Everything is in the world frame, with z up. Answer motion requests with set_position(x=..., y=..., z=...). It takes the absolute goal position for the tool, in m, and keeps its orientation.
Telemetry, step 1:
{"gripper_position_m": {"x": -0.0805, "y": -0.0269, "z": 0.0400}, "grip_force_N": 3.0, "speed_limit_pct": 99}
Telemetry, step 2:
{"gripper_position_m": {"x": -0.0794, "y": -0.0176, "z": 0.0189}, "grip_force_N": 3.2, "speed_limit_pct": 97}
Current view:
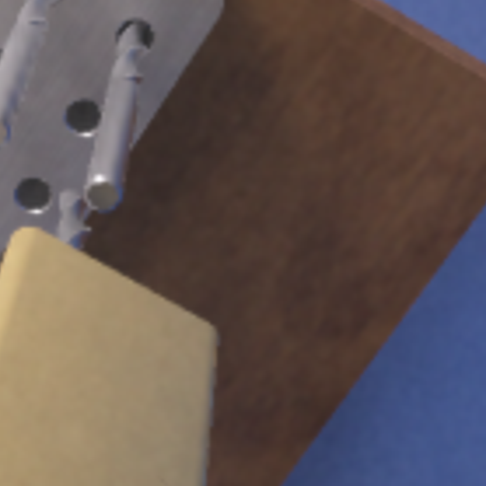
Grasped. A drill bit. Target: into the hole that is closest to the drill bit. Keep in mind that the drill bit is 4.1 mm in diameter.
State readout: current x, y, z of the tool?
{"x": -0.0794, "y": -0.0176, "z": 0.0189}
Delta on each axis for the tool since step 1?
{"x": 0.0011, "y": 0.0093, "z": -0.0211}
